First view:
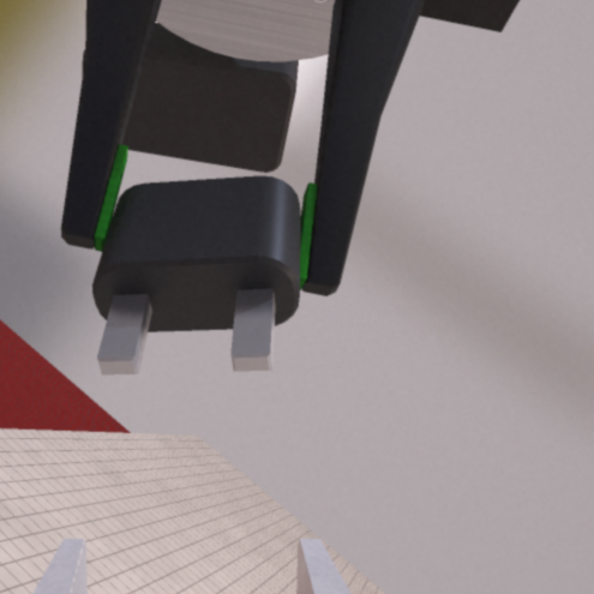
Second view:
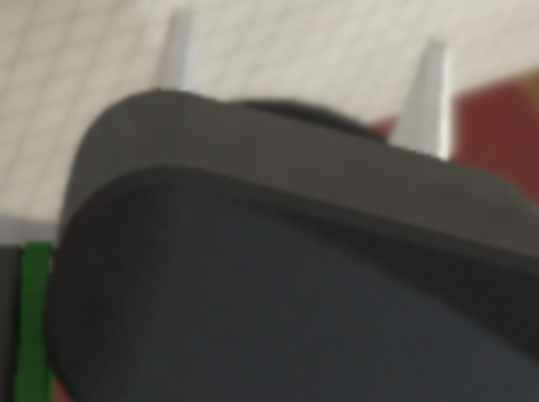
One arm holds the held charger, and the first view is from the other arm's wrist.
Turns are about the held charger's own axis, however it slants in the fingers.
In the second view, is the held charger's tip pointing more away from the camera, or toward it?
away
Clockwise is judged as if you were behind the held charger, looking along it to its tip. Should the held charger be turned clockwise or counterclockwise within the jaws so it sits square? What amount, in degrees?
counterclockwise, 17°
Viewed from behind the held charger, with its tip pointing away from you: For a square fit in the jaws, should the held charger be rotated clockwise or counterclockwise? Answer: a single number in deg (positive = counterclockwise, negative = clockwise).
+17
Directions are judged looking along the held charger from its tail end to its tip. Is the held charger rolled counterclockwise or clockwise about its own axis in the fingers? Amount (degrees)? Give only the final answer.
clockwise, 17°
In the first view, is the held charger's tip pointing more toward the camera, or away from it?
toward
